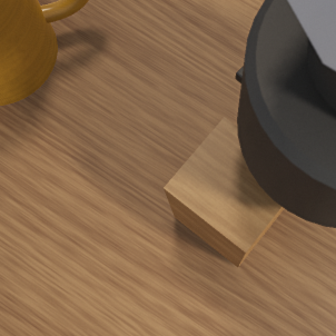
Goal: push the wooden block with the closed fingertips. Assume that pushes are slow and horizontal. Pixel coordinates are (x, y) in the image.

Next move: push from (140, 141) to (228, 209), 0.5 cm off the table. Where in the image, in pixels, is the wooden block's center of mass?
(231, 199)

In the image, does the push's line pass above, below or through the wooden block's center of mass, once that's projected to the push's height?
Through it

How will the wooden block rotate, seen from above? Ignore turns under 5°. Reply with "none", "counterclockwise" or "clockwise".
none
